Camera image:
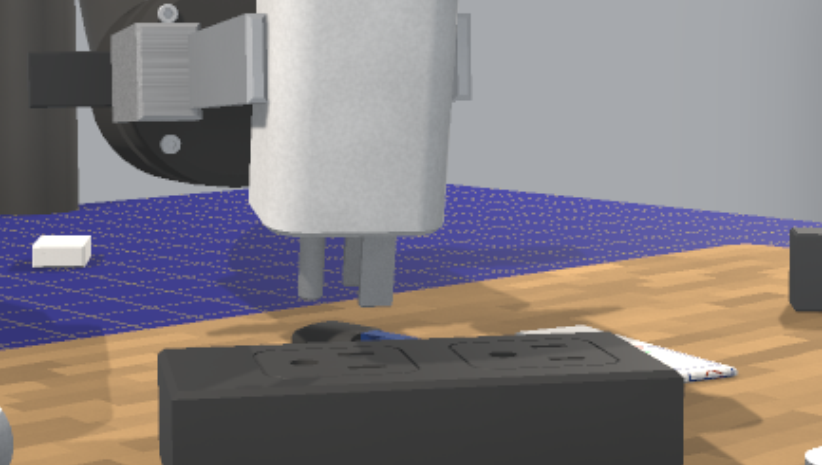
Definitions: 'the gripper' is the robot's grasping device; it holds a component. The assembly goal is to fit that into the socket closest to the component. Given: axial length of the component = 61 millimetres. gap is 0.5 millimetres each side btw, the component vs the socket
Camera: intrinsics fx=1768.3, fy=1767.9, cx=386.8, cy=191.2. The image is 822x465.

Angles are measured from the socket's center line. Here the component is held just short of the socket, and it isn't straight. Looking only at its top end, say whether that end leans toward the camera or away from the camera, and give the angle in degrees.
Toward the camera, 8°
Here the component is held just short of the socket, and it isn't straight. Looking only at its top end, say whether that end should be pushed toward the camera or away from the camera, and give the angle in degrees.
Away from the camera, 8°
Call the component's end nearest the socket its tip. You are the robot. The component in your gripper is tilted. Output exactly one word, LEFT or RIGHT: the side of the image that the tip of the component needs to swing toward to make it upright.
RIGHT
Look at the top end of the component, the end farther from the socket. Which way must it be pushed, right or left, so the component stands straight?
Left
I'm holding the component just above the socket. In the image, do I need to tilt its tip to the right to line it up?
Yes
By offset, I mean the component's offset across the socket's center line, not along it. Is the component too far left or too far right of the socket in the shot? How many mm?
Right, 1.1 mm
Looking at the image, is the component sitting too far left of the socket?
No
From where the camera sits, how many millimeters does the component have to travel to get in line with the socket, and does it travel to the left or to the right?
1.1 mm, to the left
